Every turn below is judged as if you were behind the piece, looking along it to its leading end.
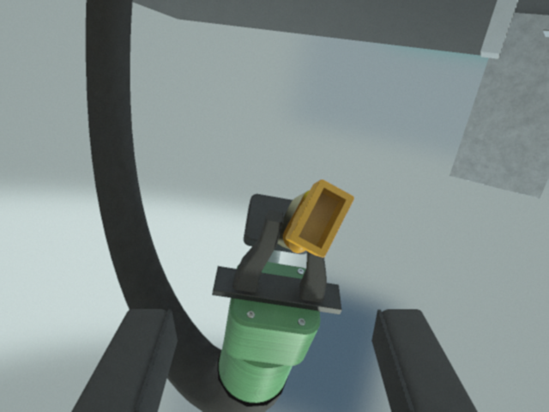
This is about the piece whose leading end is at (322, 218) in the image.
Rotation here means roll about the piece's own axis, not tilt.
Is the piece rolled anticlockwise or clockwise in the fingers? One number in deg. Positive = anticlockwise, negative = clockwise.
+19
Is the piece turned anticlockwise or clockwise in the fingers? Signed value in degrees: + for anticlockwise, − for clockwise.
+19
